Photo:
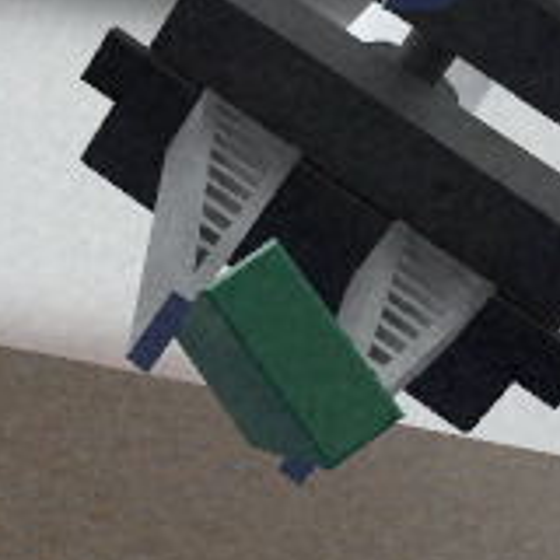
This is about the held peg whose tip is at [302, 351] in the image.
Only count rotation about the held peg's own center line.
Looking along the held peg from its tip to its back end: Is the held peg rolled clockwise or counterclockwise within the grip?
clockwise
